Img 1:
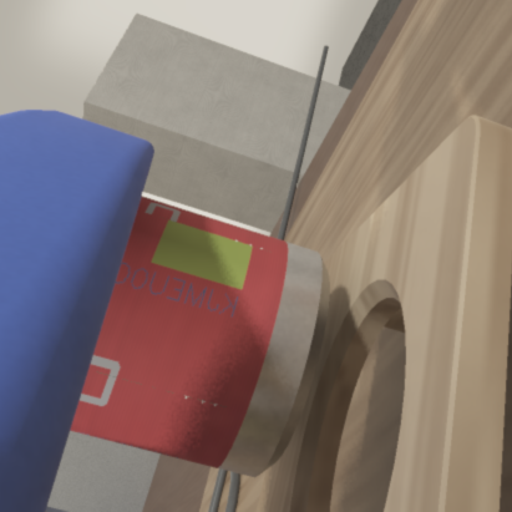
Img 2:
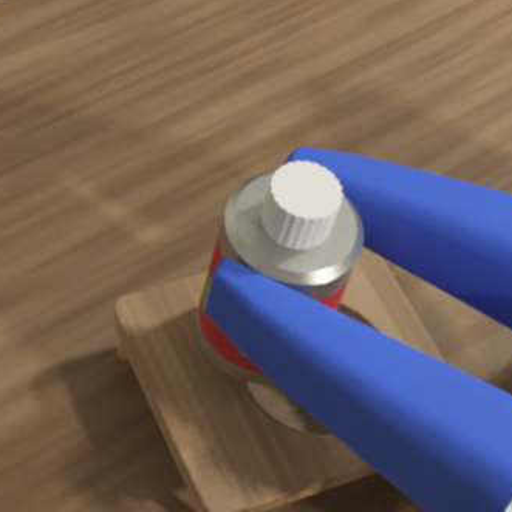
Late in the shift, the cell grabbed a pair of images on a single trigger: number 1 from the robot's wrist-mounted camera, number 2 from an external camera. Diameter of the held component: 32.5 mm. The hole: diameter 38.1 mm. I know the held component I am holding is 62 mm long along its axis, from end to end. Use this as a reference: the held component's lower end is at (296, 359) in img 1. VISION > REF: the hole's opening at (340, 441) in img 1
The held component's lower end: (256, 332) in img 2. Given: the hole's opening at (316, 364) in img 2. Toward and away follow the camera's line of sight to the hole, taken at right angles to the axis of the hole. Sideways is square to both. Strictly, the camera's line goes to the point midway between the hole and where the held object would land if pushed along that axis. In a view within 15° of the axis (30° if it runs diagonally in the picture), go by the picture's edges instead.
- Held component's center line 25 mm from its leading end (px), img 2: (275, 279)
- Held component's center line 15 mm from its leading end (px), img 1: (203, 332)
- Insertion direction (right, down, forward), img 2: [-0.08, 0.62, 0.78]
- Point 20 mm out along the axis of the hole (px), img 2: (333, 324)
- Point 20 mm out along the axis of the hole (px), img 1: (193, 401)
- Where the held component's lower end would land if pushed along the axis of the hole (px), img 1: (329, 369)
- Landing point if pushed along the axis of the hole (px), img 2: (253, 343)
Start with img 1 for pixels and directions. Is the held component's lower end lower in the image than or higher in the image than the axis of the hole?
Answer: Higher
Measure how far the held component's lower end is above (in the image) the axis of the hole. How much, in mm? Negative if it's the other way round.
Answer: 8.4
